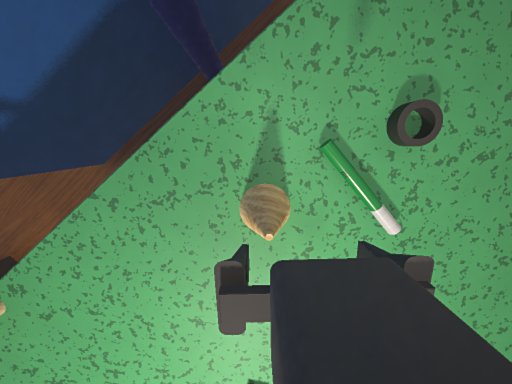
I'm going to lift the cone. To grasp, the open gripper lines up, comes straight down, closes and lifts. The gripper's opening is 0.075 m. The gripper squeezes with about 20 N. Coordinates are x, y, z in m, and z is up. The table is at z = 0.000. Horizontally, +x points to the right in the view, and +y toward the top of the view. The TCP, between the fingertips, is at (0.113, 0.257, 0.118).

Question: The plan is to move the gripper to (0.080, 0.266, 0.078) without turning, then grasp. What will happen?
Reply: The fingers miss it, and close on air.

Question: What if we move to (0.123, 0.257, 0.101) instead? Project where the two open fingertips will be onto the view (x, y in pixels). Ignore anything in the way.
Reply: (263, 243) and (360, 240)

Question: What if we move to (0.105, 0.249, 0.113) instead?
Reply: (238, 261) and (341, 258)

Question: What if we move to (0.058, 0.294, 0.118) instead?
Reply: (164, 204) and (279, 201)

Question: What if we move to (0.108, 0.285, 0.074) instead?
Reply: (245, 199) and (331, 197)

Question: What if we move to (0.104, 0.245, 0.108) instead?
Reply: (237, 262) and (337, 259)

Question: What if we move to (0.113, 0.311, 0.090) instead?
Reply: (249, 172) and (347, 169)

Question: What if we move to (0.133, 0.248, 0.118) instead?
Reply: (278, 266) and (384, 263)

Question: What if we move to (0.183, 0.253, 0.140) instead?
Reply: (366, 280) and (492, 277)
